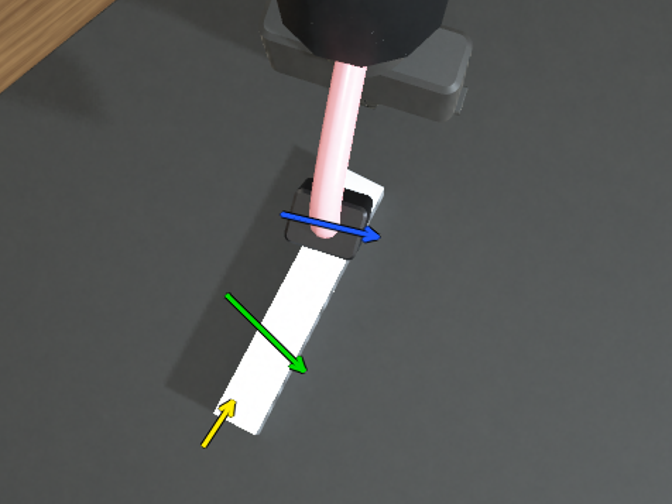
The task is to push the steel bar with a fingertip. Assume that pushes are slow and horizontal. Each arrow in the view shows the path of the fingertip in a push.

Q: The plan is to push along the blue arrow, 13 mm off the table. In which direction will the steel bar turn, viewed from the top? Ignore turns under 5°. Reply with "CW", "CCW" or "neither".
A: CW
